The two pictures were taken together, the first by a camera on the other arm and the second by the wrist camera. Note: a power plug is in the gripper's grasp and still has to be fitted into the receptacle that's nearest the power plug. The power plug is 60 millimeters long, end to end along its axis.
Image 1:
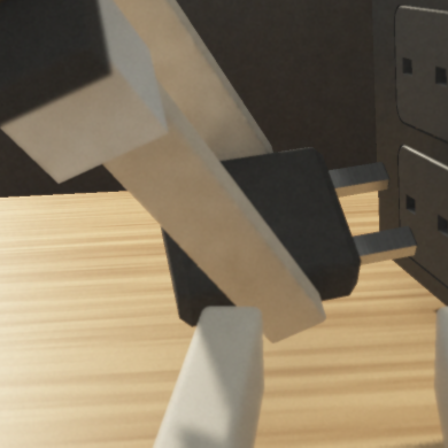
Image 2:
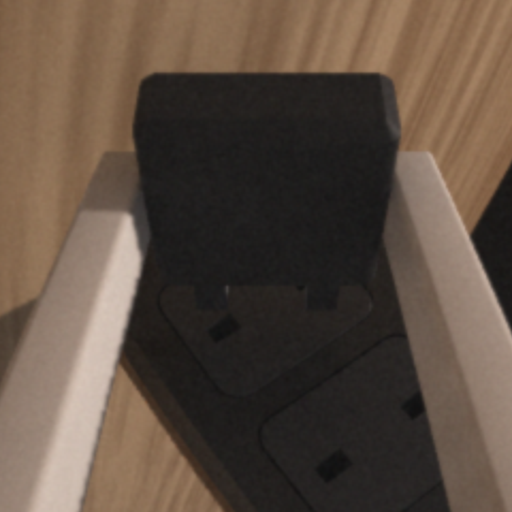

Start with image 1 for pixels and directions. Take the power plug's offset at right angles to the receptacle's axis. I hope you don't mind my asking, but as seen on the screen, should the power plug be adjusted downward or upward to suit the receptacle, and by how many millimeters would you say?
Downward, 3 mm
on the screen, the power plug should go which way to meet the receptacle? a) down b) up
a
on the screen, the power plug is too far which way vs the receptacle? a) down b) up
b
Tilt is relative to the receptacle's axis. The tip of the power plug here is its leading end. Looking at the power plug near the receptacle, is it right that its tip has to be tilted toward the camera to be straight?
No
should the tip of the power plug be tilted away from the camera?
yes
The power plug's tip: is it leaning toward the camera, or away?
toward
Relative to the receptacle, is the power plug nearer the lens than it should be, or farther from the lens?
Nearer
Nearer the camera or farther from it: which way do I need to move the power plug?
Farther from it.
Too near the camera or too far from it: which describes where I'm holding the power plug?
Too near the camera.
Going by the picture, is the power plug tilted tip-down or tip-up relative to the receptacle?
tip-up
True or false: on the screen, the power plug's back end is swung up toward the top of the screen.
False
